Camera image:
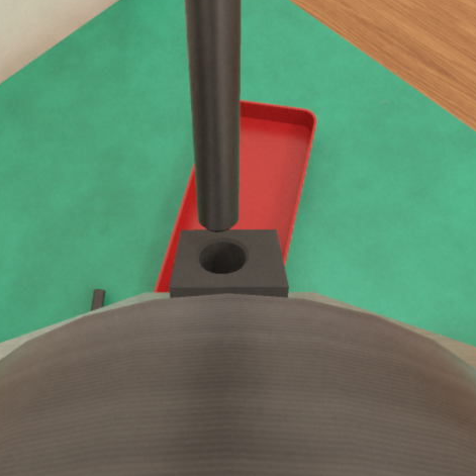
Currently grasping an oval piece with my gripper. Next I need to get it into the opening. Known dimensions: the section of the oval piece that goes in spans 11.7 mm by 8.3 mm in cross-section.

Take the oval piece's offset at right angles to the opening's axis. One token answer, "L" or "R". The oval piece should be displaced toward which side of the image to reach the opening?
R

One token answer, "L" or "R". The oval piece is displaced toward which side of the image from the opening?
L

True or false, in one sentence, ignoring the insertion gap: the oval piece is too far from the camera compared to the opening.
True, it is too far from the camera.

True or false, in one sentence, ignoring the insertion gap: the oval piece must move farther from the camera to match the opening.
False, it must not move farther from the camera.
